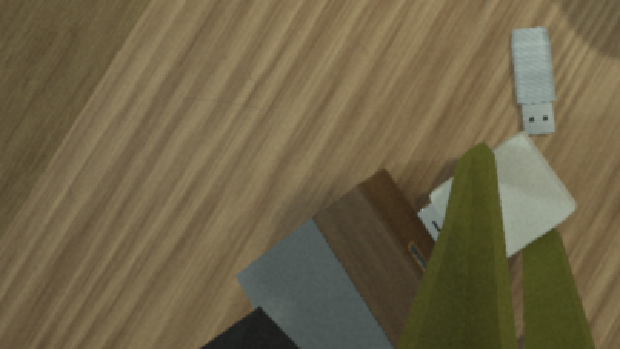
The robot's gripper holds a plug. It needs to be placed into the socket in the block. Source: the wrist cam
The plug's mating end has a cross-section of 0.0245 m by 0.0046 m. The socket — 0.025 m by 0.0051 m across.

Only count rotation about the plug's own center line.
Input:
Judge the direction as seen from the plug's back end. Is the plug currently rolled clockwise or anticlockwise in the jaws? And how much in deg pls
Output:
16 degrees clockwise
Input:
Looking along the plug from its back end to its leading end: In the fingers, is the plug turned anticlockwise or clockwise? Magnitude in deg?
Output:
16 degrees clockwise
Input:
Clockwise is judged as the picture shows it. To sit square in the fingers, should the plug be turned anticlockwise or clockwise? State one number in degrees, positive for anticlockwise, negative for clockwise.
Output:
16
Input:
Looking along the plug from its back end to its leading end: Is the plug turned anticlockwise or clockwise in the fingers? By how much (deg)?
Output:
16 degrees clockwise
